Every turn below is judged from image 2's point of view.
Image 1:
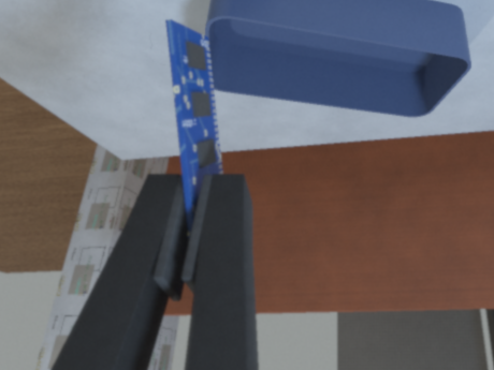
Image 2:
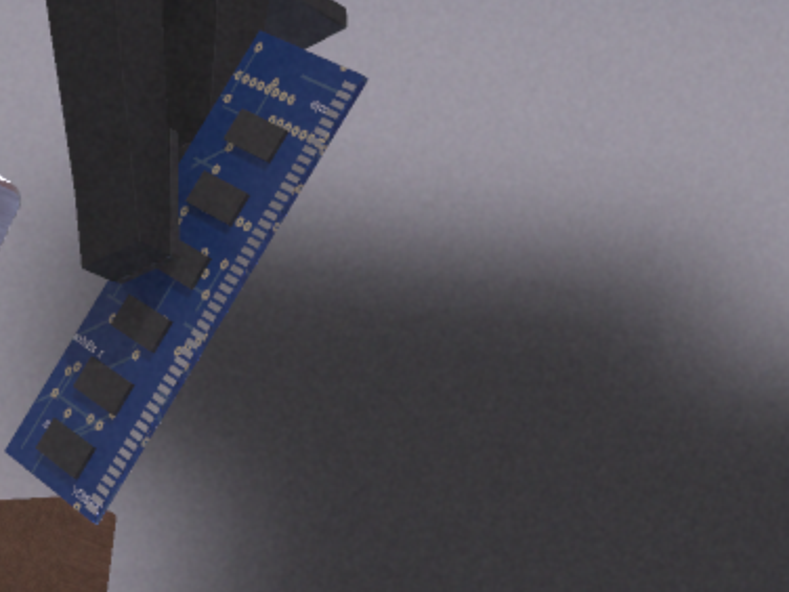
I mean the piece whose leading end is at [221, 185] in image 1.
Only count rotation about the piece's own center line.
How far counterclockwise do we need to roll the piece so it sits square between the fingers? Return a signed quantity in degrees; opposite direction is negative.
6

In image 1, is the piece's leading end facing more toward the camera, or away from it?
away
